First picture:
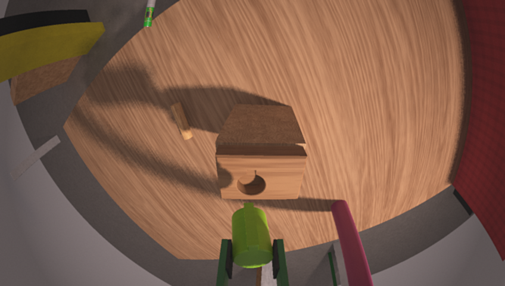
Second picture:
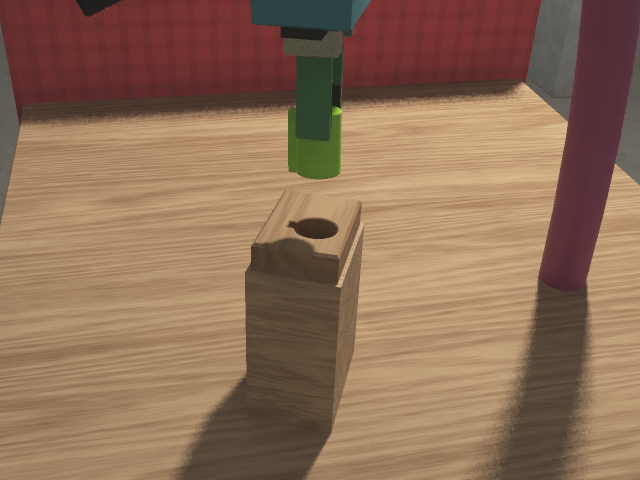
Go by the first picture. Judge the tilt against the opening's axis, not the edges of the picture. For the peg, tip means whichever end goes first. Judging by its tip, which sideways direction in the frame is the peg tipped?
Left
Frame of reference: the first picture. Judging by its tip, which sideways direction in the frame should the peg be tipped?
Right
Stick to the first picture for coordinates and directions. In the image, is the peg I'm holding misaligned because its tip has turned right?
No
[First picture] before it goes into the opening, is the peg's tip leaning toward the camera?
no
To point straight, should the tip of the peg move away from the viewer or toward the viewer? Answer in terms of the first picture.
toward
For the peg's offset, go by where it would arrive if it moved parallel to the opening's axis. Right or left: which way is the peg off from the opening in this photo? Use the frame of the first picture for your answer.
It's off to the left.
